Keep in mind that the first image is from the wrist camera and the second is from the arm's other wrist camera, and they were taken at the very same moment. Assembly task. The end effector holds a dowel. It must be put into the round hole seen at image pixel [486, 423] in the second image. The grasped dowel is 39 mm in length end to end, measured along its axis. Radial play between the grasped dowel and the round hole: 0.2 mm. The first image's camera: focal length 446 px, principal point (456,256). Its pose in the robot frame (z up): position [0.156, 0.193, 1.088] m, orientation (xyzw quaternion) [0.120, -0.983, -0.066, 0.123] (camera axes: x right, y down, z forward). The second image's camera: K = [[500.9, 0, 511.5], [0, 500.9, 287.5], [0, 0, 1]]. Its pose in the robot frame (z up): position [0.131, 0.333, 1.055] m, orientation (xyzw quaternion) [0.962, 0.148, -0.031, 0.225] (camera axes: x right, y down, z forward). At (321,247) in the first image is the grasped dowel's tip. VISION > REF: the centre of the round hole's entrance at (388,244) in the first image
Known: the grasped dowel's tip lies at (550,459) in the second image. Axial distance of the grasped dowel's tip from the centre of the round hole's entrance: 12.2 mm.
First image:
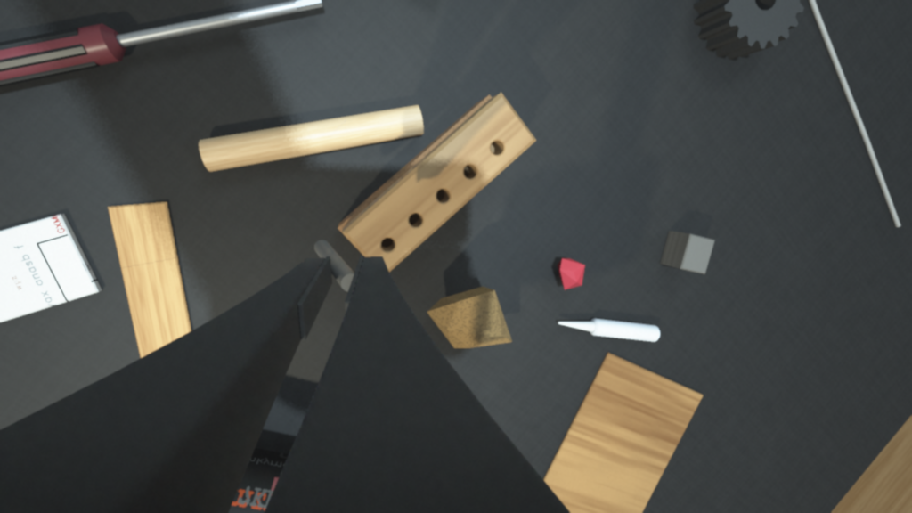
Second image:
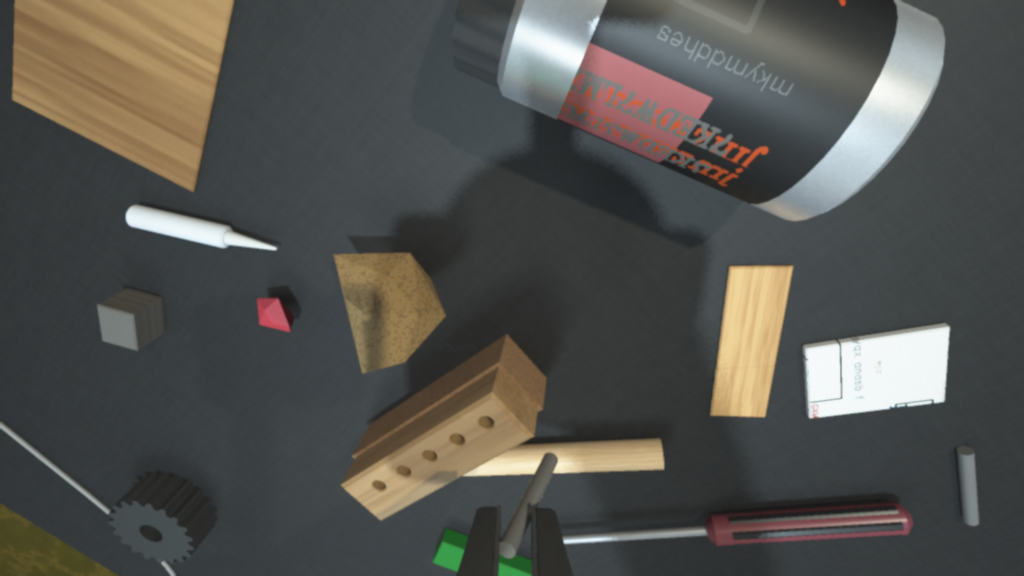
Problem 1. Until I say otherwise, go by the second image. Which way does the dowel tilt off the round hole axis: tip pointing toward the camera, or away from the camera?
away
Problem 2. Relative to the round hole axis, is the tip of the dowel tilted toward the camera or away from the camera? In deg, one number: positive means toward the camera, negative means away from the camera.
-5.3
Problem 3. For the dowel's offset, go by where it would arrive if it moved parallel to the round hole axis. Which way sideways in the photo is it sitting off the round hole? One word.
right
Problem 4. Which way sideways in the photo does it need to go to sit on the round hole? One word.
left
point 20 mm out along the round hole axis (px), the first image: (393,252)
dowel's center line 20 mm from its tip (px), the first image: (334,262)
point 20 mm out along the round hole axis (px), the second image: (475,465)
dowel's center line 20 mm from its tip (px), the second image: (530,499)
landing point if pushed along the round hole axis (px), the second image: (552,433)
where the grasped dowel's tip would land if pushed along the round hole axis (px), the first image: (323,242)
